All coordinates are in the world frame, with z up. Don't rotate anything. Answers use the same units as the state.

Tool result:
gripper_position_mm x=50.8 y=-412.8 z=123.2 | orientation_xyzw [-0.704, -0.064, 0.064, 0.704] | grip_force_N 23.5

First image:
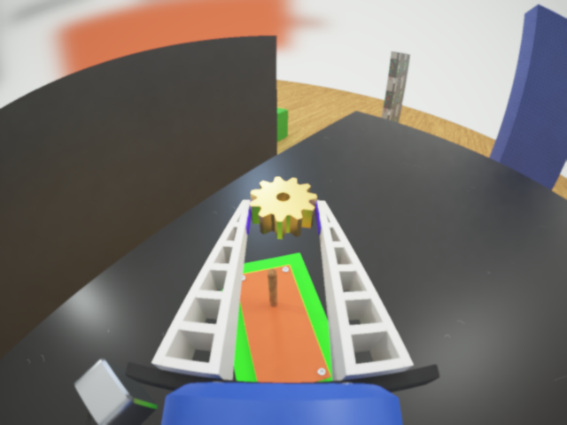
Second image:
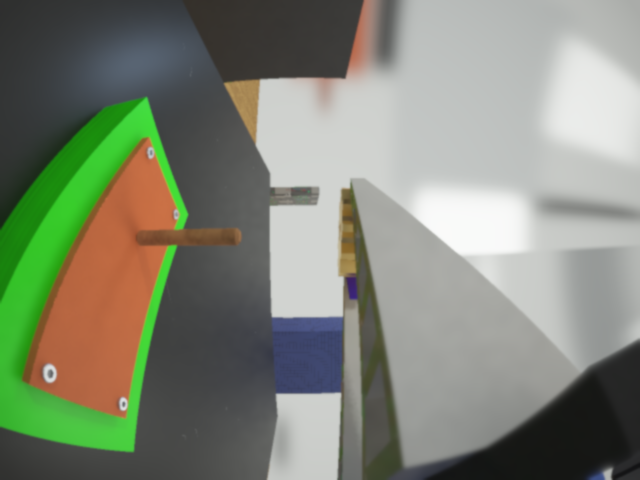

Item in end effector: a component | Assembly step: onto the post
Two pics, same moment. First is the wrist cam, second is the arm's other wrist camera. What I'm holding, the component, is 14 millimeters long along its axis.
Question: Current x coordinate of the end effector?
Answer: 50.8
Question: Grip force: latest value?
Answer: 23.5 N
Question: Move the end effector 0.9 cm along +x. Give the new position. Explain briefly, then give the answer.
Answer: Now at x=50.8 y=-412.8 z=123.2
Move by x=9.0 y=0.0 z=0.0
x: 50.8 + 9.0 = 59.8
y: -412.8 + 0.0 = -412.8
z: 123.2 + 0.0 = 123.2
Answer: x=59.8 y=-412.8 z=123.2
